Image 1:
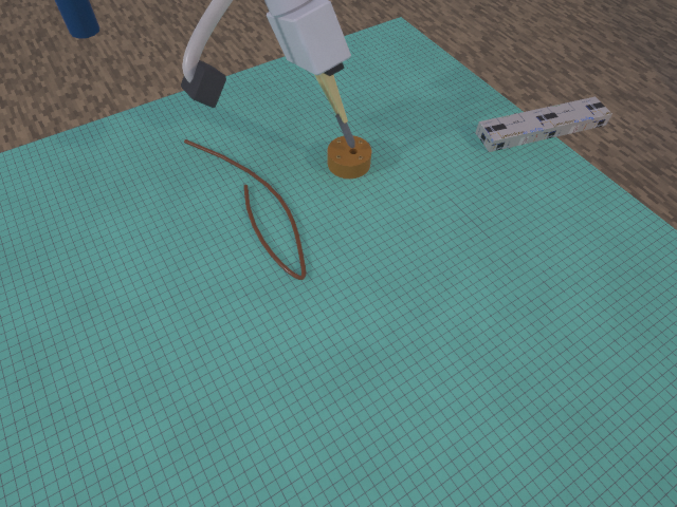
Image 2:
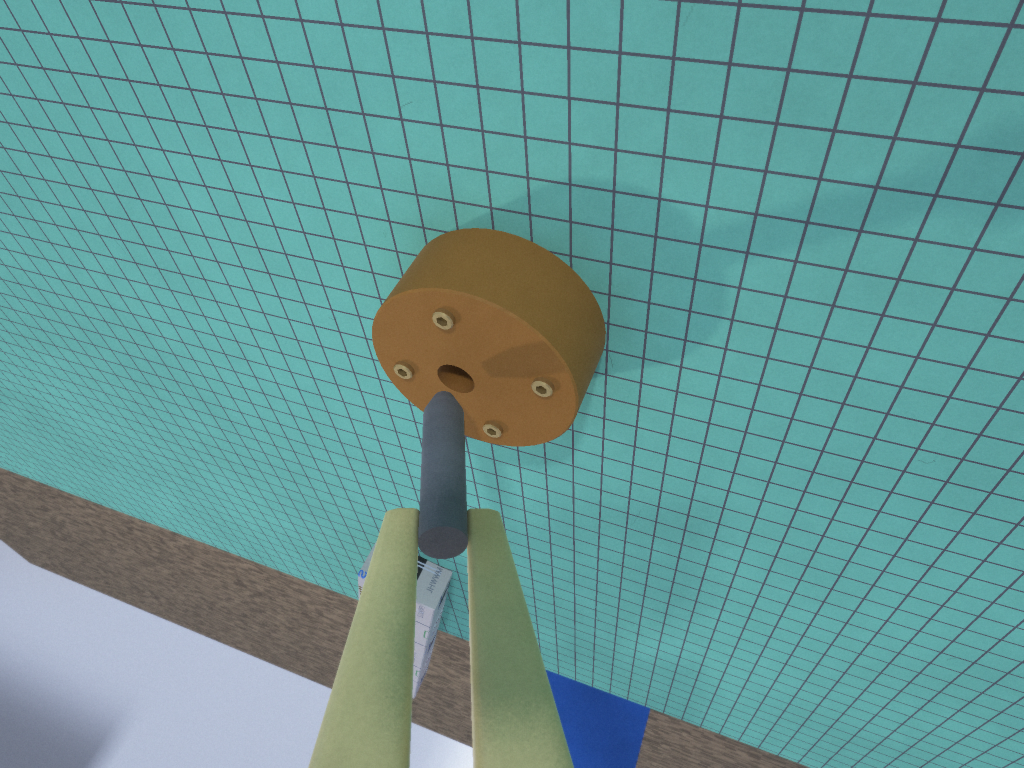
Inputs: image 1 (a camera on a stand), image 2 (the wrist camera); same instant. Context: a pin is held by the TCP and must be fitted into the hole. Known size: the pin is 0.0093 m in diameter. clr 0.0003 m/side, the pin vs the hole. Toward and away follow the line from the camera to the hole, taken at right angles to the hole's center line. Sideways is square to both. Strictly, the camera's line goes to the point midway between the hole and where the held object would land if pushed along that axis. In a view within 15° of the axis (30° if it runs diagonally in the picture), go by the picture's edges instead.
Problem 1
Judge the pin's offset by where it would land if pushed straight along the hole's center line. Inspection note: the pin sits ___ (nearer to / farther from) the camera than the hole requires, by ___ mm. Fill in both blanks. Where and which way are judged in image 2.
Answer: Nearer to, 0.7 mm
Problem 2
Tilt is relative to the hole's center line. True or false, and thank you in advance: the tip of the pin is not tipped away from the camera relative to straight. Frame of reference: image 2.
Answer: False
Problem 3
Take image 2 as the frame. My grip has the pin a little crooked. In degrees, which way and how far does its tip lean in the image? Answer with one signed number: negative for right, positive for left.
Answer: 17.9°
